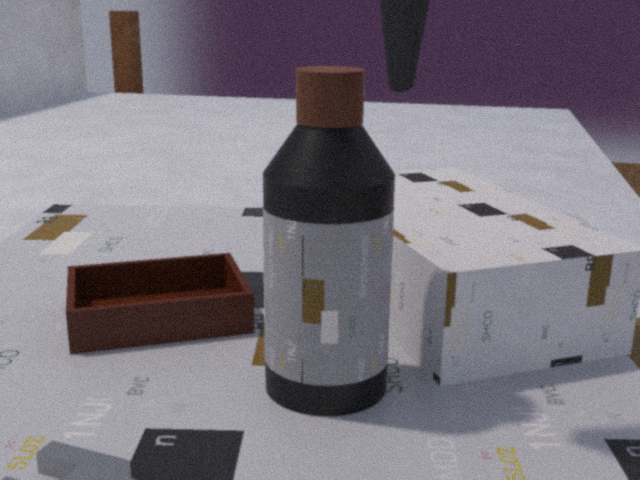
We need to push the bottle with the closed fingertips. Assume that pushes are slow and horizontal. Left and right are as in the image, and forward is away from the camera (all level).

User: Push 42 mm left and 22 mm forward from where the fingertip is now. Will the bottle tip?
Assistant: Yes.
